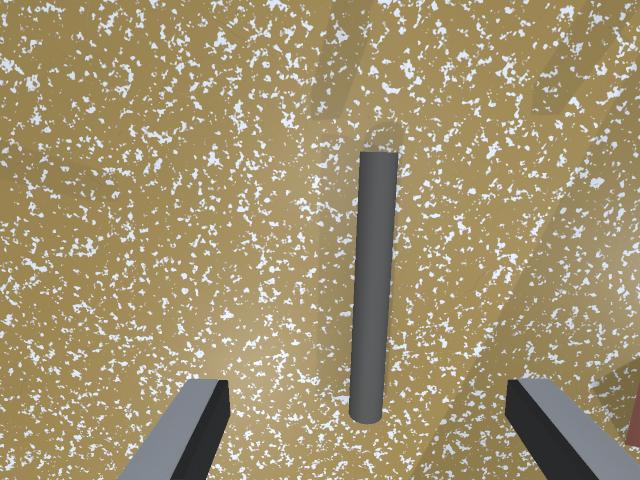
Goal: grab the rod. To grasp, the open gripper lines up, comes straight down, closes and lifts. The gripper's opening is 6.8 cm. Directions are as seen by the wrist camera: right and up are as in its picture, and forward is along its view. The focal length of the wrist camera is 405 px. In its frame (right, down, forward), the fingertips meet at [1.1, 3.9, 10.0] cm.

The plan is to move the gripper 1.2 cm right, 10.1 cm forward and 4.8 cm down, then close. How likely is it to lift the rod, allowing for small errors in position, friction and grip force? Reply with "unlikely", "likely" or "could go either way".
could go either way
